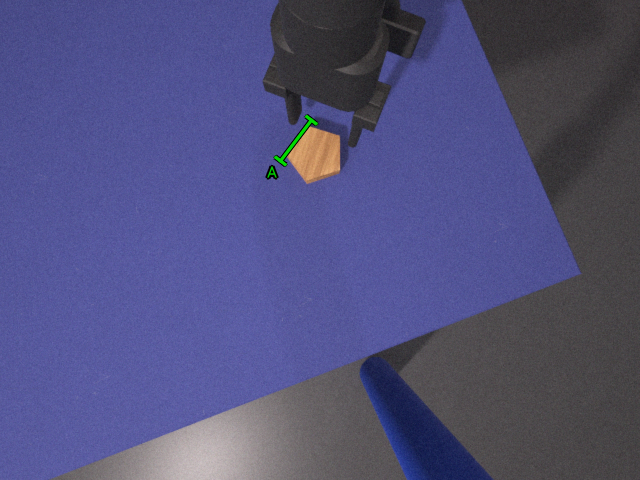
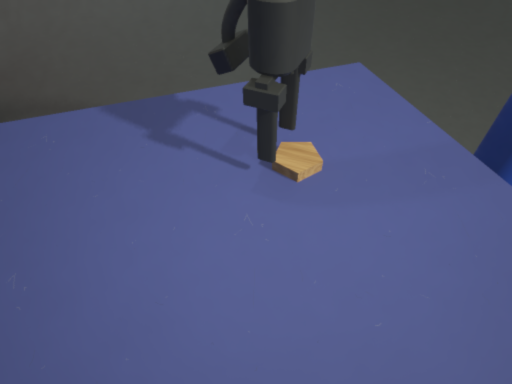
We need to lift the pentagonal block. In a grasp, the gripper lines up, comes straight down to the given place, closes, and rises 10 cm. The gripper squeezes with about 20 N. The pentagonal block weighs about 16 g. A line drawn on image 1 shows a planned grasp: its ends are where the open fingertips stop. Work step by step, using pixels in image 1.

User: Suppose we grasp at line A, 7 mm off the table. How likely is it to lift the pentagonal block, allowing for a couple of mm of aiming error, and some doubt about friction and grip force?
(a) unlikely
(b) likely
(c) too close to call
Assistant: Open fingertips: (280, 160) and (311, 120)
Way in: clear.
The fingers overlap it by 7 mm from their tips.
Width at the pads: 36 mm
Once gripped, the pads press on it about 20° from head-on.
Weight: about 16 g
Center of mass: (315, 155), 20 mm horizontally from the middle of where it's gripped
The pads can hold that.
Answer: b
